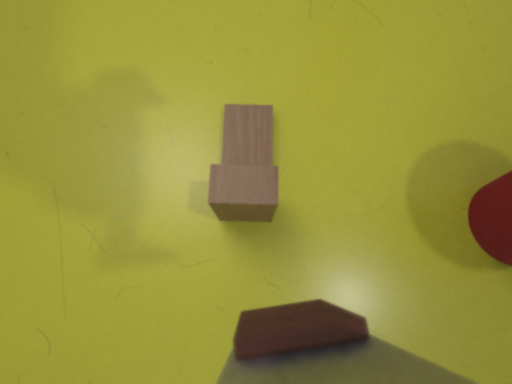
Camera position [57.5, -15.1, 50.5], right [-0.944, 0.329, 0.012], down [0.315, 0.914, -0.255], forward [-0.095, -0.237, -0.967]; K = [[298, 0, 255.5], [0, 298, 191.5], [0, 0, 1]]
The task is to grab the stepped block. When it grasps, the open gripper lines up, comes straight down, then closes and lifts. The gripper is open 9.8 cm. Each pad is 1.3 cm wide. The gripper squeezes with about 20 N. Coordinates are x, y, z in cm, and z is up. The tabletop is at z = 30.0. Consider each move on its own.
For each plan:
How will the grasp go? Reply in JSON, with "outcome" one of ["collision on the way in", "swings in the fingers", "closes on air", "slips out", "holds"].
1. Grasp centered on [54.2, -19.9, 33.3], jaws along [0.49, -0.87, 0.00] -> {"outcome": "slips out"}
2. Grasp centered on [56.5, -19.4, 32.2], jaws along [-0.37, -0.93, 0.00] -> {"outcome": "holds"}
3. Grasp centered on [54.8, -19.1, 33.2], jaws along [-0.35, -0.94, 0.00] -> {"outcome": "holds"}
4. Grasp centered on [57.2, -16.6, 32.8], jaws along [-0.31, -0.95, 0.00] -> {"outcome": "holds"}
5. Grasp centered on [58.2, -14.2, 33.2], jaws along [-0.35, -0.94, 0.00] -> {"outcome": "collision on the way in"}
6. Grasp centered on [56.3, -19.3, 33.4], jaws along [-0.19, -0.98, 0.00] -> {"outcome": "holds"}
